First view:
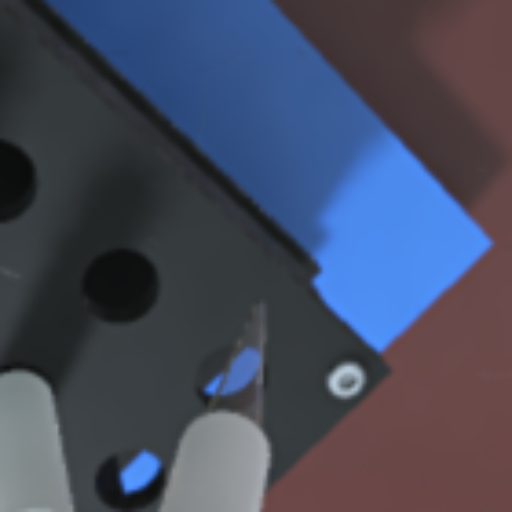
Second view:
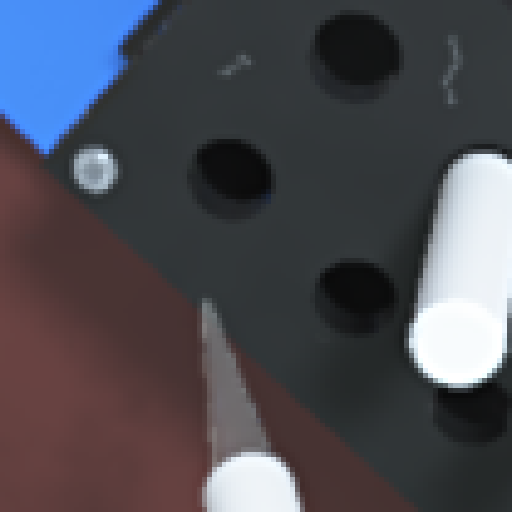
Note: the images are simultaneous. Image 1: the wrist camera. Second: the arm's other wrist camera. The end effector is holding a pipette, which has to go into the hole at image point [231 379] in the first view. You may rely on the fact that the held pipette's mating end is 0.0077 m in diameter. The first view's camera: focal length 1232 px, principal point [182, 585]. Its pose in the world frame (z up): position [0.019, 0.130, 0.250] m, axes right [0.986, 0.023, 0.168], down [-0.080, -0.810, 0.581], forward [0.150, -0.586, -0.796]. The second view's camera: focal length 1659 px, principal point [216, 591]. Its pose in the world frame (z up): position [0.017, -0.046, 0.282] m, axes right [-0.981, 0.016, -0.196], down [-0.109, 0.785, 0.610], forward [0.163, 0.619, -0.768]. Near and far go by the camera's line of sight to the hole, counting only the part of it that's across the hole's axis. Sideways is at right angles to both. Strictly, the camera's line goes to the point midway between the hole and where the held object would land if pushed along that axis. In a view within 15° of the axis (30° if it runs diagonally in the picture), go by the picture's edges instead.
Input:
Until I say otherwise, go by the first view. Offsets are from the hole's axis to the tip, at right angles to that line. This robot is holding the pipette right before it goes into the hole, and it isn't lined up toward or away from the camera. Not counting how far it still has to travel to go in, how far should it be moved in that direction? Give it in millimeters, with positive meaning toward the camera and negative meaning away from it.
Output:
-12.1 mm

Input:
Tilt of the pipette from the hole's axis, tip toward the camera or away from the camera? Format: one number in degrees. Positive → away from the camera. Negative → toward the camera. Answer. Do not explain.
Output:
+8.8

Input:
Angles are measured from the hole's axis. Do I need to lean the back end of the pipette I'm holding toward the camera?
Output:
No.
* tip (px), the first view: [260, 306]
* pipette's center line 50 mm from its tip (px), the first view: [217, 483]
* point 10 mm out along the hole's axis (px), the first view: [244, 410]
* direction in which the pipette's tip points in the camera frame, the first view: [0.14, -0.57, 0.81]
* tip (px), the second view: [206, 304]
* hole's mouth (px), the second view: [230, 180]
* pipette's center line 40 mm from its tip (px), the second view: [245, 478]
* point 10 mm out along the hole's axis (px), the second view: [215, 214]
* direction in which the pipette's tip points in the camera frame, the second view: [-0.12, -0.62, 0.78]
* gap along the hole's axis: 6.7 mm
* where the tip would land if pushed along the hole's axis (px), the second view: [216, 281]
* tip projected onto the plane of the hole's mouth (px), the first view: [250, 287]

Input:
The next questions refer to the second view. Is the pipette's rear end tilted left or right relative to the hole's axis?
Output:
right

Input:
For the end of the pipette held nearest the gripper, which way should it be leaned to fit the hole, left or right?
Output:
left
